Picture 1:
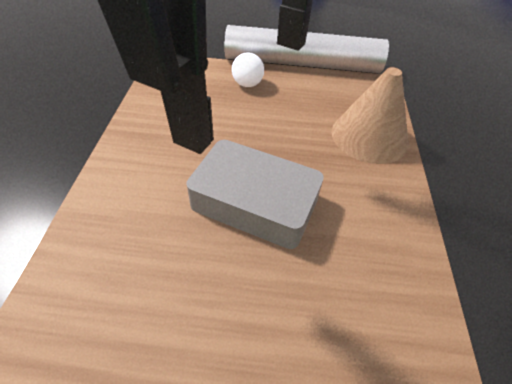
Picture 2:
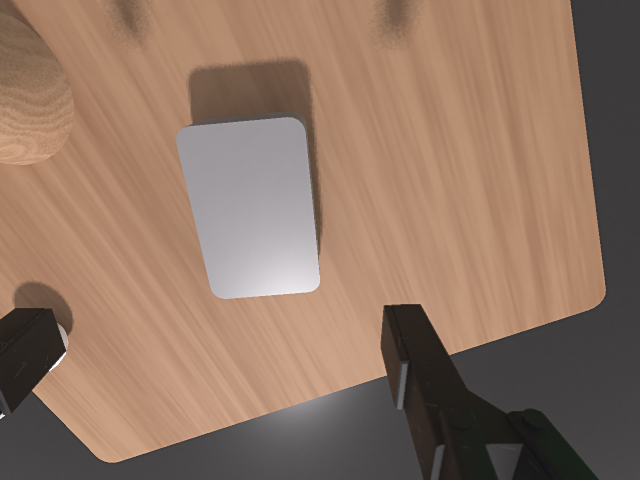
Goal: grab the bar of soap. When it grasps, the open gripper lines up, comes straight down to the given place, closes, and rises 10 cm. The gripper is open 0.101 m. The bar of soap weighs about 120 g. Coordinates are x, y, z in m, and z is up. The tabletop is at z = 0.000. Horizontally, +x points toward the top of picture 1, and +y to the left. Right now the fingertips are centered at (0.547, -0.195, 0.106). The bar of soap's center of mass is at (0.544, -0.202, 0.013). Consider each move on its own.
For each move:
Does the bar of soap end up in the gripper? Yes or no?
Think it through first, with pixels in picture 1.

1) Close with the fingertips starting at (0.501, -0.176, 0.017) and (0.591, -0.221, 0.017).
Open fingertips: (219, 235) and (278, 146)
Their height above the table: 0.017 m
Way in: clear.
The fingers overlap it by 0.010 m from their tips.
Width at the pads: 0.059 m
Once gripped, the pads press on it head-on.
Weight: about 120 g
Center of mass: (255, 191), 0.004 m horizontally from the middle of where it's gripped
The pads can hold that.
Answer: Yes

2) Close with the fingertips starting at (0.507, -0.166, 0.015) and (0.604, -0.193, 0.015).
Open fingertips: (205, 228) and (245, 137)
Their height above the table: 0.015 m
Way in: clear.
The fingers overlap it by 0.012 m from their tips.
Width at the pads: 0.061 m
Once gripped, the pads press on it about 10° from head-on.
Weight: about 120 g
Center of mass: (255, 191), 0.025 m horizontally from the middle of where it's gripped
The pads can hold that.
Answer: Yes

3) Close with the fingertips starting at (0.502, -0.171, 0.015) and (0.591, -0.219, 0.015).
Open fingertips: (211, 233) and (276, 148)
Their height above the table: 0.015 m
Way in: clear.
The fingers overlap it by 0.012 m from their tips.
Width at the pads: 0.060 m
Once gripped, the pads press on it about 5° from head-on.
Weight: about 120 g
Center of mass: (255, 191), 0.007 m horizontally from the middle of where it's gripped
The pads can hold that.
Answer: Yes

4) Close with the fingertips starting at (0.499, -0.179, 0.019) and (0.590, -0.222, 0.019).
Open fingertips: (222, 234) and (280, 145)
Their height above the table: 0.019 m
Way in: clear.
The fingers overlap it by 0.008 m from their tips.
Width at the pads: 0.059 m
Once gripped, the pads press on it head-on.
Weight: about 120 g
Center of mass: (255, 191), 0.001 m horizontally from the middle of where it's gripped
The pads can hold that.
Answer: Yes

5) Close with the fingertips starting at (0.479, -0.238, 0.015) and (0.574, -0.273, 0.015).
Open fingertips: (311, 266) and (341, 164)
Their height above the table: 0.015 m
Way in: clear.
Between the pads: nothing. They close 0.002 m to the side of it.
Answer: No

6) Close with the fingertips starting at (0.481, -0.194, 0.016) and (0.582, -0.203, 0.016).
Open fingertips: (243, 260) and (257, 154)
Their height above the table: 0.016 m
Way in: clear.
The fingers overlap it by 0.011 m from their tips.
Width at the pads: 0.063 m
Once gripped, the pads press on it about 10° from head-on.
Weight: about 120 g
Center of mass: (255, 191), 0.002 m horizontally from the middle of where it's gripped
The pads can hold that.
Answer: Yes
